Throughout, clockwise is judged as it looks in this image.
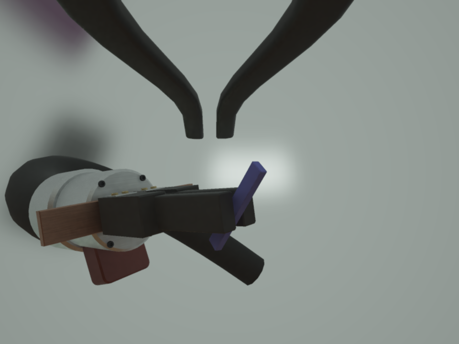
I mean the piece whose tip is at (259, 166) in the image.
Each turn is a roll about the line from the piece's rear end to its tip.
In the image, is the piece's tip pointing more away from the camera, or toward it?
Toward

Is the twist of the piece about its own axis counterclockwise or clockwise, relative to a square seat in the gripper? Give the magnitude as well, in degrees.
12 degrees clockwise
